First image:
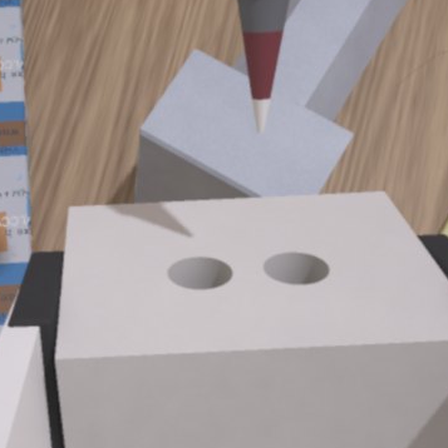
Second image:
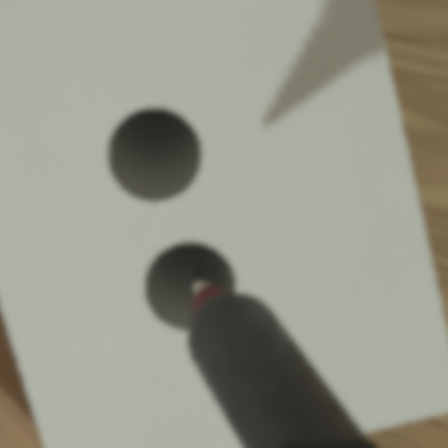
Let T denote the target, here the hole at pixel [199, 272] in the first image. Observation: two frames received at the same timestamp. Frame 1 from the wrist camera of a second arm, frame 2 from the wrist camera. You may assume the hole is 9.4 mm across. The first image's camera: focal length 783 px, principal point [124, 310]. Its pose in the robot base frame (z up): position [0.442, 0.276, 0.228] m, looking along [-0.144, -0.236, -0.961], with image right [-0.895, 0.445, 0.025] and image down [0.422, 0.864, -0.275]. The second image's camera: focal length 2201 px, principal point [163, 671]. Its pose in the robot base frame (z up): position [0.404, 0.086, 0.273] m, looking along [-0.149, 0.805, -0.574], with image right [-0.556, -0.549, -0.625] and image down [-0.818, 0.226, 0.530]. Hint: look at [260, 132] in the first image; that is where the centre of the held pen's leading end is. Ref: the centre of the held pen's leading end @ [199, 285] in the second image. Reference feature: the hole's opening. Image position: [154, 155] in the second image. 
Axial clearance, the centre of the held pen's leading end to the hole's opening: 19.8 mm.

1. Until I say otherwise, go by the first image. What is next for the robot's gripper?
Swing the held pen's tail end 9° nearer to the camera, pivoting on its leading end. Move the held pen 7.6 mm to the left and 3.3 mm nearer to the camera. Then slide it straight in.
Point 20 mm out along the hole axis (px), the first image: [201, 140]
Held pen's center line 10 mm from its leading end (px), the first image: [262, 53]
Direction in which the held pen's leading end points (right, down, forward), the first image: [0.05, 0.91, 0.40]
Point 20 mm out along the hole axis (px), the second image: [153, 209]
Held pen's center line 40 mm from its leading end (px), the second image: [287, 419]
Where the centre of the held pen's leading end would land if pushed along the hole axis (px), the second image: [196, 226]
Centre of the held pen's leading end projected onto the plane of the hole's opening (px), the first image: [253, 262]
